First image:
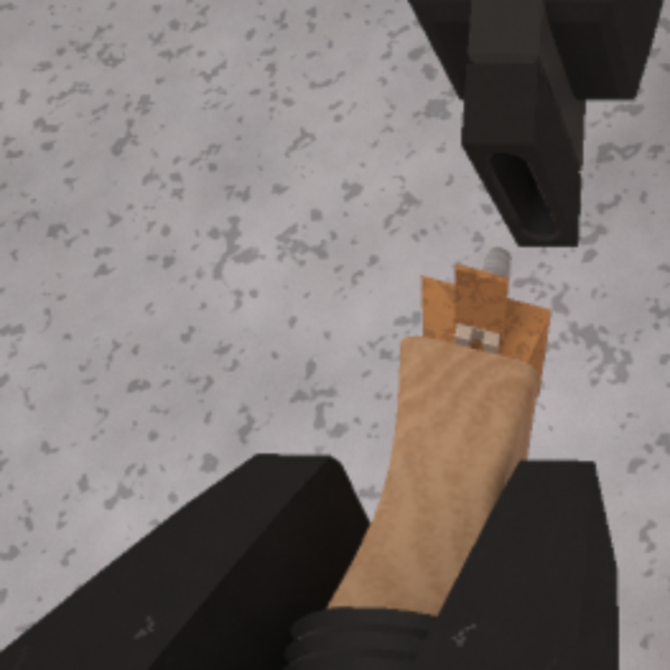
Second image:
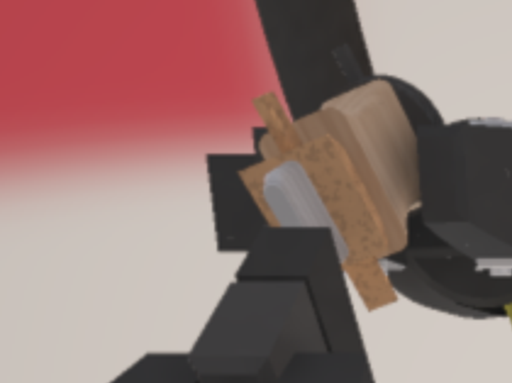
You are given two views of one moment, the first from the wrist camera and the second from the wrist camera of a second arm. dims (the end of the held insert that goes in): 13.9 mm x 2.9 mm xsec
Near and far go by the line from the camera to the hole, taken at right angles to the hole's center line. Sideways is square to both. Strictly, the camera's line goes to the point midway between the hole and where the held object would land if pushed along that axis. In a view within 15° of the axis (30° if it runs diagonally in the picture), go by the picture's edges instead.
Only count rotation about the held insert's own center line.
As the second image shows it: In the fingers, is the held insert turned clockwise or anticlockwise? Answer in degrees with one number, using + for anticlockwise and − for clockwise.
+20

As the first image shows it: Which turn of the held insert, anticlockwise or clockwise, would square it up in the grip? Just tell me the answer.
anticlockwise

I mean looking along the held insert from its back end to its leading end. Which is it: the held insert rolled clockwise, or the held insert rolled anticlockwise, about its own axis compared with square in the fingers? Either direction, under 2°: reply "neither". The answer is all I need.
clockwise
